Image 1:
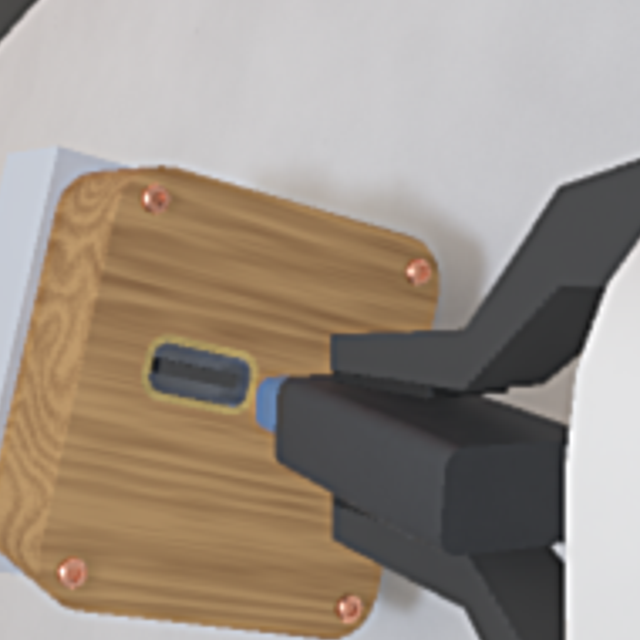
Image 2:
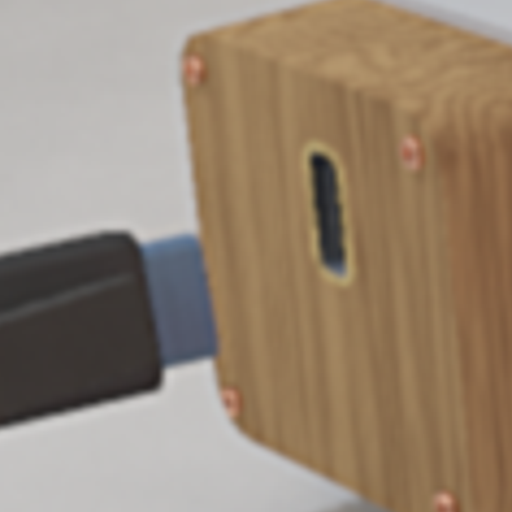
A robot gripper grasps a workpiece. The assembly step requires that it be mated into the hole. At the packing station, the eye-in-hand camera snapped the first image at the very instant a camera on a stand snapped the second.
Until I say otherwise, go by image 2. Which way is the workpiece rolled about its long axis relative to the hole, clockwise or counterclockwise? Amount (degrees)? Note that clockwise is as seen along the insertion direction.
13° counterclockwise

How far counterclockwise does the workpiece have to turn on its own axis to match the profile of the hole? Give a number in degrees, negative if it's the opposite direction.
-13

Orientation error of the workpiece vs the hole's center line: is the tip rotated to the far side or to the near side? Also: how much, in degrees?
4° to the near side

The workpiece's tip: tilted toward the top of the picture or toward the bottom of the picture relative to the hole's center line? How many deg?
3° down

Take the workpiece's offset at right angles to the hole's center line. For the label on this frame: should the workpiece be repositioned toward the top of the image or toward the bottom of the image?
Top

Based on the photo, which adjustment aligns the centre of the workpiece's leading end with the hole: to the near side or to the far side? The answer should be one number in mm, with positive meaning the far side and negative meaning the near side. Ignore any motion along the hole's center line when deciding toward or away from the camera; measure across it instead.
-1.8

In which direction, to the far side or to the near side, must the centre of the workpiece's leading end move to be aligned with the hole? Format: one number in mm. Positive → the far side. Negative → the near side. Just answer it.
-1.8

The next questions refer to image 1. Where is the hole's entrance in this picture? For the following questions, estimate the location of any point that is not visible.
(200, 375)

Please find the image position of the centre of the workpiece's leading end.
(310, 400)

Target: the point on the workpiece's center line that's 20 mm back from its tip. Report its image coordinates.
(396, 438)

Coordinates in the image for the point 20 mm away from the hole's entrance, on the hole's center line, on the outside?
(271, 394)

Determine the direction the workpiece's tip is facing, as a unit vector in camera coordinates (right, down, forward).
[-0.35, -0.10, 0.93]

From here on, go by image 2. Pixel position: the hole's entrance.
(328, 213)

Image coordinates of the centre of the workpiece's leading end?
(200, 295)

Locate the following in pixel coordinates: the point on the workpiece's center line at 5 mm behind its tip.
(166, 303)

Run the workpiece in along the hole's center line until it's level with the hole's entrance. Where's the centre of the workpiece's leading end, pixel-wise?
(334, 255)

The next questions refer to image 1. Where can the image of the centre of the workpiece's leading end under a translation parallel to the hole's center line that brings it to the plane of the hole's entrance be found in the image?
(234, 380)
